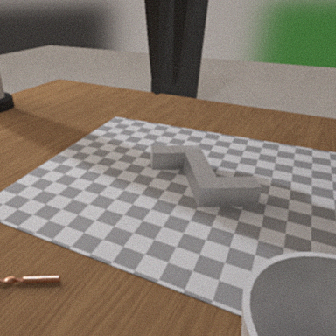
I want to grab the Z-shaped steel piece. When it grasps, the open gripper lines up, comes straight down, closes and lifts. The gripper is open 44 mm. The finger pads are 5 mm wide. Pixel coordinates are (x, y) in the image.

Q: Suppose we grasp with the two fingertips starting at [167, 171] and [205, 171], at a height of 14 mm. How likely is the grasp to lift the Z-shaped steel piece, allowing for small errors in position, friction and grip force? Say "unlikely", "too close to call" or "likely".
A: unlikely
